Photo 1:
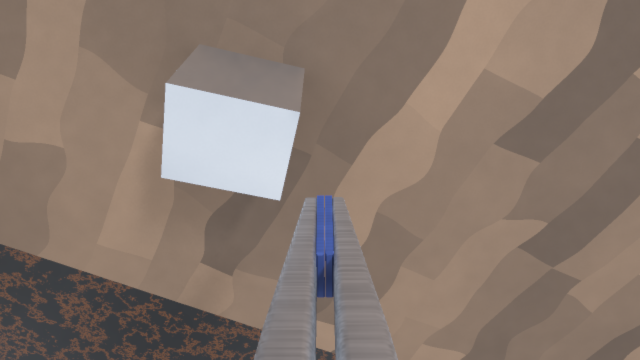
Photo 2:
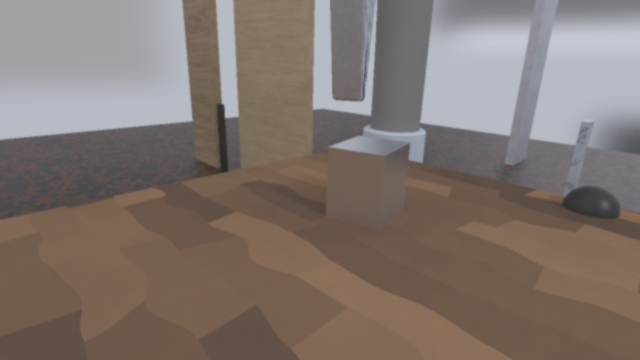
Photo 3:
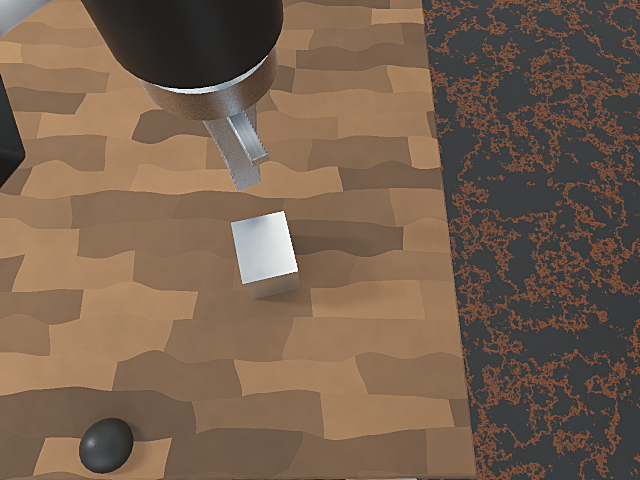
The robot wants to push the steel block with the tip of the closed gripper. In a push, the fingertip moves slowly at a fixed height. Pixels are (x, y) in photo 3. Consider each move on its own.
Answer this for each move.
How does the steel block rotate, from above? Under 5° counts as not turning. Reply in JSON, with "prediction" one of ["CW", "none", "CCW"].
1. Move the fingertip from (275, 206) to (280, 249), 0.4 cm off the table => {"prediction": "CW"}
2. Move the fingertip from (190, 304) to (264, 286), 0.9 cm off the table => {"prediction": "CCW"}
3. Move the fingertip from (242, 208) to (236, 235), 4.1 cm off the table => {"prediction": "CCW"}
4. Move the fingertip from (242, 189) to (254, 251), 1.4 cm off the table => {"prediction": "CCW"}
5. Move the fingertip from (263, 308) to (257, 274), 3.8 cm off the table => {"prediction": "CW"}
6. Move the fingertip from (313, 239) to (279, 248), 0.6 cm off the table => {"prediction": "CCW"}
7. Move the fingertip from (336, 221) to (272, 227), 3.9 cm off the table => {"prediction": "CCW"}
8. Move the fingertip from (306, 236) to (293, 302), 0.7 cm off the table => {"prediction": "CW"}
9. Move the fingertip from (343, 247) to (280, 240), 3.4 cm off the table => {"prediction": "CCW"}
